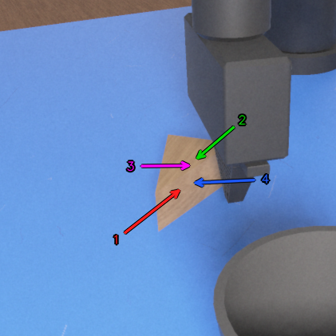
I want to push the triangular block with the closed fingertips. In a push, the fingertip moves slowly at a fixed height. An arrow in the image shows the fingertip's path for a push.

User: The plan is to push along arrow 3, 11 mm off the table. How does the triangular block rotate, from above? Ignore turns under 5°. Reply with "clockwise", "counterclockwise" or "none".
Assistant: clockwise
